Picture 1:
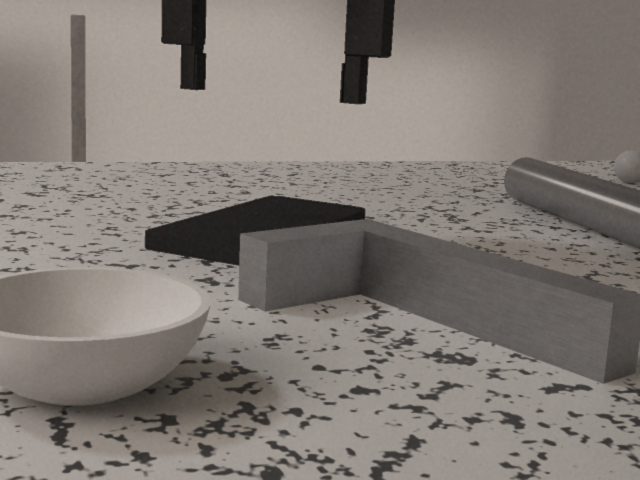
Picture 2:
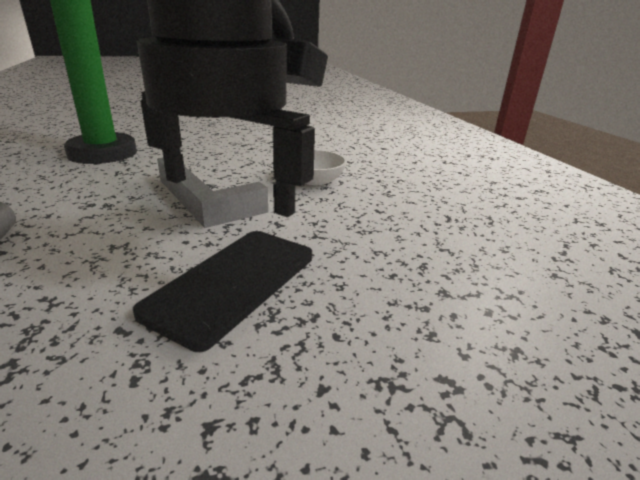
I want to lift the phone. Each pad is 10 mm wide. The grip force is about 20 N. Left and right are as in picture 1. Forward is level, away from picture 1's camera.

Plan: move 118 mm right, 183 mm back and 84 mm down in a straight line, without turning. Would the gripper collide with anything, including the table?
Yes.
